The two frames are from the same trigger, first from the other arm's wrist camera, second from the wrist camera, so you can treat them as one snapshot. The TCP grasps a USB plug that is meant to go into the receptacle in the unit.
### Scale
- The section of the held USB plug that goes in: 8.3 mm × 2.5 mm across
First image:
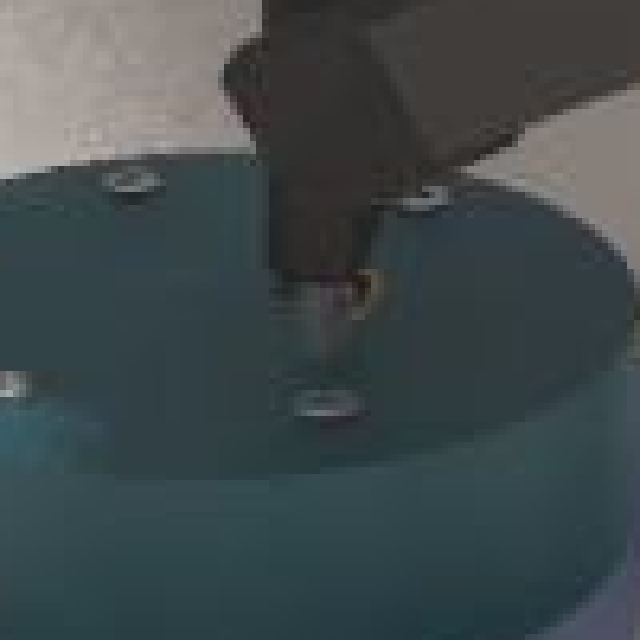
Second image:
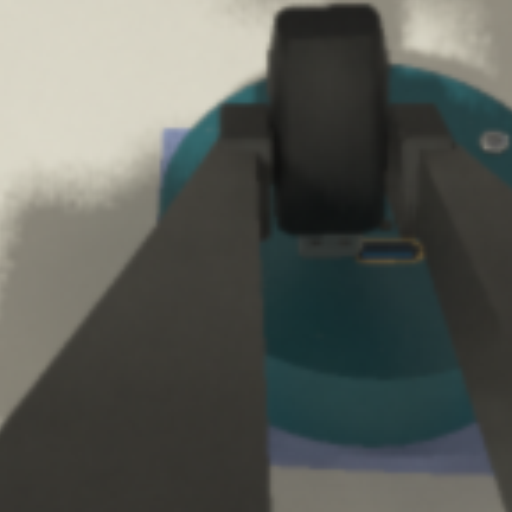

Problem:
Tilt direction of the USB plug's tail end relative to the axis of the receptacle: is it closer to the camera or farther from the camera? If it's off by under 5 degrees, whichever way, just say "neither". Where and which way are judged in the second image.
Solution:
neither
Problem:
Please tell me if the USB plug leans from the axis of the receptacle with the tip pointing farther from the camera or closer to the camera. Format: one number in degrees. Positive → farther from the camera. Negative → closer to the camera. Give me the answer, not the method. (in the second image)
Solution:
2
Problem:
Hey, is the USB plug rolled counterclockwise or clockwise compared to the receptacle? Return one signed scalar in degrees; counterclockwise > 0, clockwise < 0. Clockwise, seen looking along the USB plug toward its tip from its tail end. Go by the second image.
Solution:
0
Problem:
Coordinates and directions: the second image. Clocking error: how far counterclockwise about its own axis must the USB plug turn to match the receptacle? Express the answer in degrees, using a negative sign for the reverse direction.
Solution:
0
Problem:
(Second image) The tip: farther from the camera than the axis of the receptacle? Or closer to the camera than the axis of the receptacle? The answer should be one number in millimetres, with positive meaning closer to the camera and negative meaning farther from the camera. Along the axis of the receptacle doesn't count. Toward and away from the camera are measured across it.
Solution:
1.3
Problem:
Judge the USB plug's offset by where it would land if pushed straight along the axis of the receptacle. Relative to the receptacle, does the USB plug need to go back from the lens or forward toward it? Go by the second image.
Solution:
Back from the lens, 1.3 mm.
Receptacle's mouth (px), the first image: (346, 296)
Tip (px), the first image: (329, 335)
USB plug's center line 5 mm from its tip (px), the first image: (328, 268)
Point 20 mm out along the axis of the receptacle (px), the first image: (340, 18)
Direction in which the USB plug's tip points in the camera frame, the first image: [-0.02, 0.87, 0.49]
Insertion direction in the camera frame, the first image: [0.00, 0.90, 0.43]
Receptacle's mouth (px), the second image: (387, 251)
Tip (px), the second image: (329, 251)
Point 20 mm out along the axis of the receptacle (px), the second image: (401, 144)
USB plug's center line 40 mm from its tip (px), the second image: (327, 21)
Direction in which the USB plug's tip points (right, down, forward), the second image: [0.06, 0.73, 0.68]
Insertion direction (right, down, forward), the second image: [0.00, 0.75, 0.67]
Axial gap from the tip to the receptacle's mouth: 0.4 mm
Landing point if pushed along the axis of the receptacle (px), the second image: (329, 252)
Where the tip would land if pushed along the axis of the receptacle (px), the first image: (329, 340)
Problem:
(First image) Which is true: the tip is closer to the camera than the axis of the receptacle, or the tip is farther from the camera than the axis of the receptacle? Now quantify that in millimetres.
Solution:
Closer, 7.5 mm
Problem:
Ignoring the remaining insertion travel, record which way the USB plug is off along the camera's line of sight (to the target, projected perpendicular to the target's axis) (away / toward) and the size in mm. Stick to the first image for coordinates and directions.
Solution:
Toward, 7.5 mm
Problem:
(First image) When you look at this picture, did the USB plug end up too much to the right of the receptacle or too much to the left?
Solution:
left
